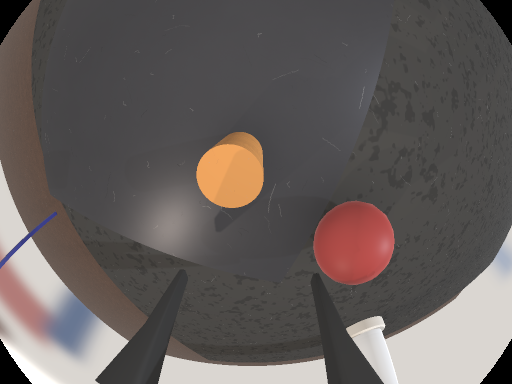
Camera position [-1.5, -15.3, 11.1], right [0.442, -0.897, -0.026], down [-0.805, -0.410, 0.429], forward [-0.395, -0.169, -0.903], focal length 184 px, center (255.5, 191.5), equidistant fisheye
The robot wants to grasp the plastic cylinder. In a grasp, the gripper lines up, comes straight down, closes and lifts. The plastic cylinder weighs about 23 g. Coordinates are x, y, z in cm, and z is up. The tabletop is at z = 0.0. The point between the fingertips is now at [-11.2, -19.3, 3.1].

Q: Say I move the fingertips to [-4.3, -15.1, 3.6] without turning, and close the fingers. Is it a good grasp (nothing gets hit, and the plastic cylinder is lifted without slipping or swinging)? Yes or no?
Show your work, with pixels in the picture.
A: Open fingertips: [141, 171] and [328, 169]
Their height above the table: 3.6 cm
Way in: clear.
The fingers overlap it by 0.5 cm from their tips.
Width at the pads: 2.8 cm
Once gripped, the pads press on it head-on.
Weight: about 23 g
Center of mass: [235, 163], 0.2 cm horizontally from the middle of where it's gripped
The pads can hold that.
Answer: Yes
